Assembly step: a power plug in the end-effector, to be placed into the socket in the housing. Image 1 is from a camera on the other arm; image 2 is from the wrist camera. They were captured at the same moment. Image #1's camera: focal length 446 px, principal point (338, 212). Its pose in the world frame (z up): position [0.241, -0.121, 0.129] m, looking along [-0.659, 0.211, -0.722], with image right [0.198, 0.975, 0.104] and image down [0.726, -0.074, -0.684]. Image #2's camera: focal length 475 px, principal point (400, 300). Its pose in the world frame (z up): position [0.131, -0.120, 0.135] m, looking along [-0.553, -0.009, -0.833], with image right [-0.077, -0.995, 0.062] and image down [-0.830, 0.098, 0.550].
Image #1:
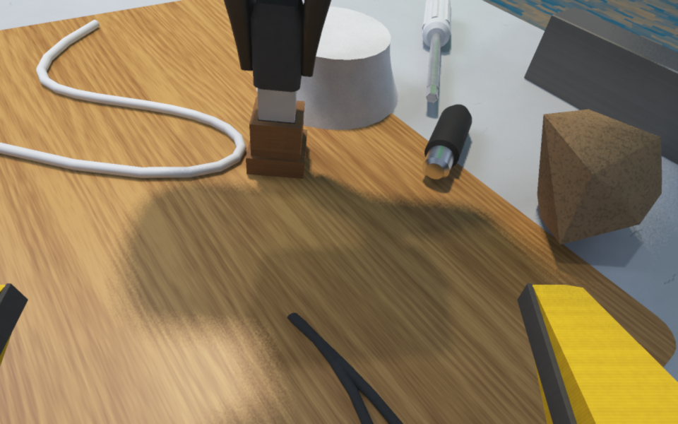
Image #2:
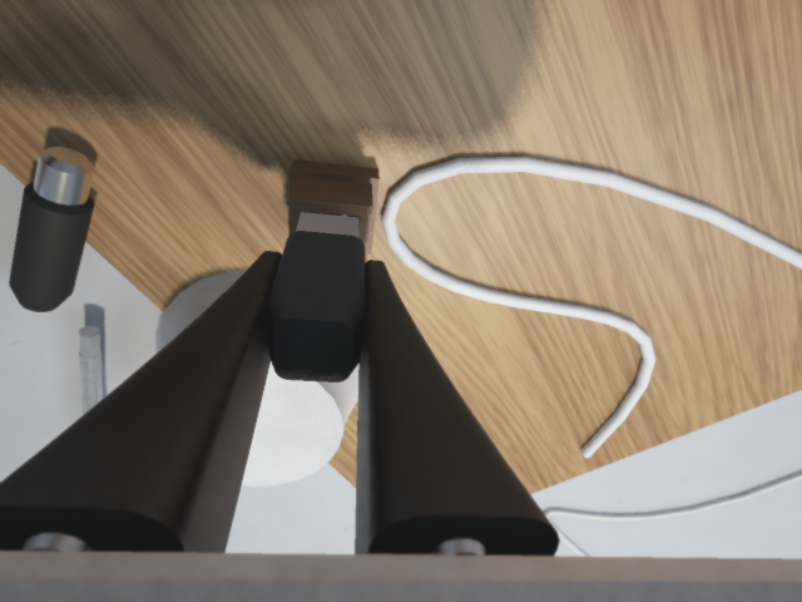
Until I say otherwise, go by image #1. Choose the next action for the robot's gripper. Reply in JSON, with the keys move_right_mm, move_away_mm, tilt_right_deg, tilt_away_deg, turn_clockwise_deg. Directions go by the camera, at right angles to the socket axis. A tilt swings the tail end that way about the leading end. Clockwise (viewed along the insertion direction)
{"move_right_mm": -0.1, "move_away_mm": 0.0, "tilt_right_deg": 0, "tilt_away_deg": 0, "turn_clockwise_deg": 0}
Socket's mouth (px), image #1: (278, 112)
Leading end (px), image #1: (278, 111)
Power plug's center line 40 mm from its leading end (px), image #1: (278, 22)
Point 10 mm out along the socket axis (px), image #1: (278, 92)
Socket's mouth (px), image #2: (329, 238)
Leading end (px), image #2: (329, 238)
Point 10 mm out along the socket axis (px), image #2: (326, 255)
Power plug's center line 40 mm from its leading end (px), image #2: (317, 323)
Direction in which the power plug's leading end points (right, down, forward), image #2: [-0.07, -0.55, 0.83]
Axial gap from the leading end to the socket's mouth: 0.2 mm
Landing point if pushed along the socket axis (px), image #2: (329, 238)
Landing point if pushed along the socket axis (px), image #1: (278, 112)
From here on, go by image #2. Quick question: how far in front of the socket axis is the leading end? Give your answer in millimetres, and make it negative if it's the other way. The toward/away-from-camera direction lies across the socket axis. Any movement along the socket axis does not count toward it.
0.0
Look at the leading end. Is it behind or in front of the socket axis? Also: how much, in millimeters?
0.0 mm
